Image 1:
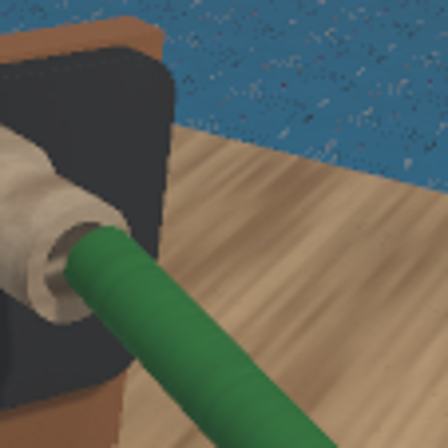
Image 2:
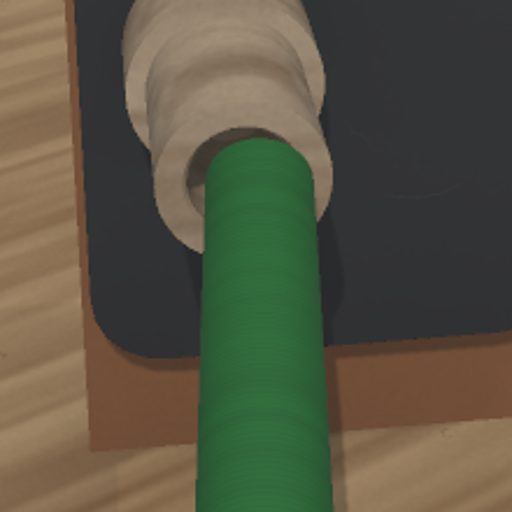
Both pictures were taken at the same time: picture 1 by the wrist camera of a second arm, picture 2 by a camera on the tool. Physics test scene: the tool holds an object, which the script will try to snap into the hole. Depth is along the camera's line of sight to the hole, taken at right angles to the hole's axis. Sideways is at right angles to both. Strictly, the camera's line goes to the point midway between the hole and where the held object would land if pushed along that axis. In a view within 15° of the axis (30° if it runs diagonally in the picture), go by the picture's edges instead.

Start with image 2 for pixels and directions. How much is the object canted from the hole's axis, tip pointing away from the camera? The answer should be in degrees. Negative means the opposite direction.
-8

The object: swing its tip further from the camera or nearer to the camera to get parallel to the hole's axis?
further

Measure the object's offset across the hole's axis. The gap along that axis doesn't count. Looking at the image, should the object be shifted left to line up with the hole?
Yes

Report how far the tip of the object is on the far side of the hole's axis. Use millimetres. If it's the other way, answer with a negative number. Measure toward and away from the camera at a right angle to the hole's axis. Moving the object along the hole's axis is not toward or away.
-0.9

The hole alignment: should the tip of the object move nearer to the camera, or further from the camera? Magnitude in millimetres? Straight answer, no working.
further, 0.9 mm
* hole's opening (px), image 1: [79, 263]
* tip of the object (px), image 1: [98, 259]
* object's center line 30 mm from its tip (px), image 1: [240, 409]
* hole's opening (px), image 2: [243, 182]
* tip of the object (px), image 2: [259, 182]
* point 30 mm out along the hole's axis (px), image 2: [286, 399]
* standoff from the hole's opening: 2.0 mm
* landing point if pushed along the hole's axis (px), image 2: [257, 170]
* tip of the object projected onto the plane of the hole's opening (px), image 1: [88, 253]

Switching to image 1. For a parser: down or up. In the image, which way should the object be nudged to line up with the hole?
down

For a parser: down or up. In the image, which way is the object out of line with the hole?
up

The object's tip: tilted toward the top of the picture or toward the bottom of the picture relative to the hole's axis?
up

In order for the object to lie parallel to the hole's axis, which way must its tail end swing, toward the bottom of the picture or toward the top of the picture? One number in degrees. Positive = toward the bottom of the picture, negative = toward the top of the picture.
-11
